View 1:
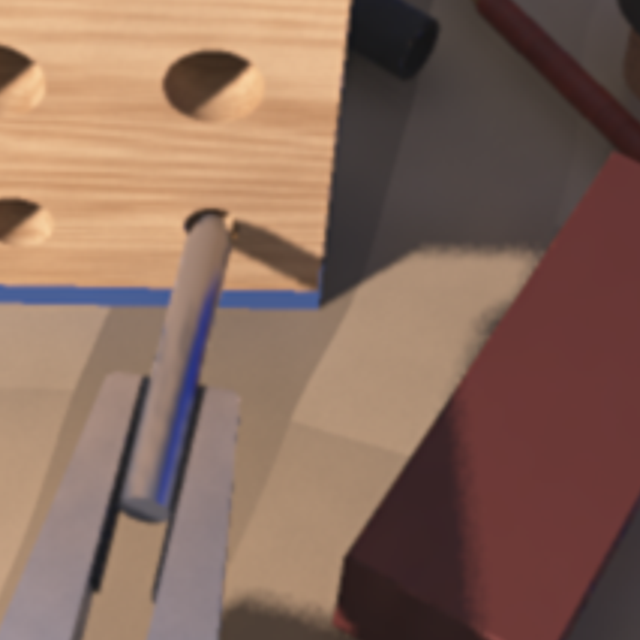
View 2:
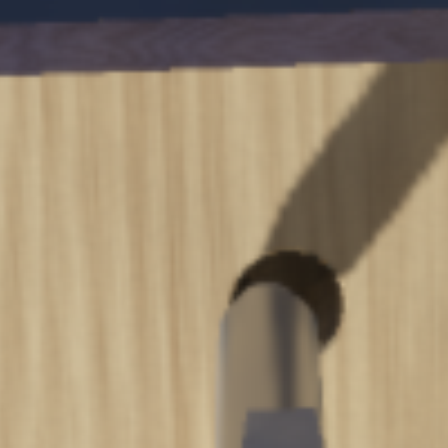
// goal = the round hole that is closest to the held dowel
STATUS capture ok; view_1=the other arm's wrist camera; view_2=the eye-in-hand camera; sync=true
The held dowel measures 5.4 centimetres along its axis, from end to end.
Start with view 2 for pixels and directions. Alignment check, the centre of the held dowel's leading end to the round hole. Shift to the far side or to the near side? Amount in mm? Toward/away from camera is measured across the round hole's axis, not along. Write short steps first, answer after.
View 2: tip at (267, 306), round hole at (288, 306)
View 1: tip at (213, 223), round hole at (212, 226)
Let g be the gap along the axis, d the offset away from view 2's camera, and s the offset to the right in view 2
s ≈ -1.6 mm
In view 2 it looks -0.1 mm out along the axis: 0.31 g + 0.95 d + 0.01 s = -0.1
In view 1 it looks -0.6 mm out along the axis: 0.77 g - 0.02 d + 0.63 s = -0.6
Solving: g = 0.5 mm, d = -0.3 mm
=> 0.3 mm to the far side

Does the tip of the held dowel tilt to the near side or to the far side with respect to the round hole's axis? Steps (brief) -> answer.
If it were straight, the held dowel would be seen about 18° from end-on
It's seen about 28° from end-on
Its rear end leans 28 - 18 = 10° to the far side, so its tip points to the near side
=> Near side
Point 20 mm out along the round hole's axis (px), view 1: (210, 325)
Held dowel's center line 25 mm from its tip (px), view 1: (183, 346)
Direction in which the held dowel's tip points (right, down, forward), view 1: [0.15, -0.83, 0.53]
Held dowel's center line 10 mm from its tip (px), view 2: (269, 369)
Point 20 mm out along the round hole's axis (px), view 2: (289, 394)
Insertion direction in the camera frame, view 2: [0.00, -0.42, 0.91]
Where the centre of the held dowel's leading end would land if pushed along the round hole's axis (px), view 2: (267, 304)
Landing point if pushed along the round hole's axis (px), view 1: (213, 220)
